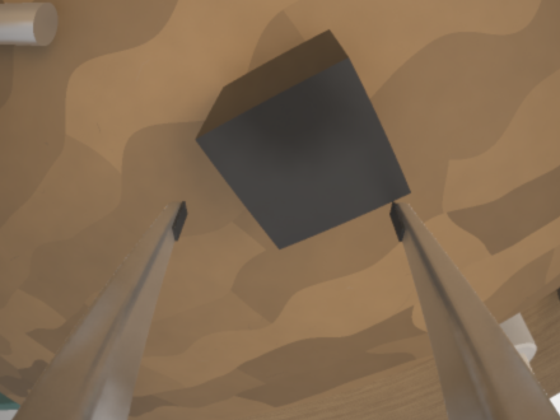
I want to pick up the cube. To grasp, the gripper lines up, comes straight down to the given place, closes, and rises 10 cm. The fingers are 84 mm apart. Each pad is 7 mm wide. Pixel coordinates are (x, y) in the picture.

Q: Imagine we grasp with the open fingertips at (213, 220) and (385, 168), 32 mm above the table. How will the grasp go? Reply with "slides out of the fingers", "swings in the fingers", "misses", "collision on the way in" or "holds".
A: collision on the way in
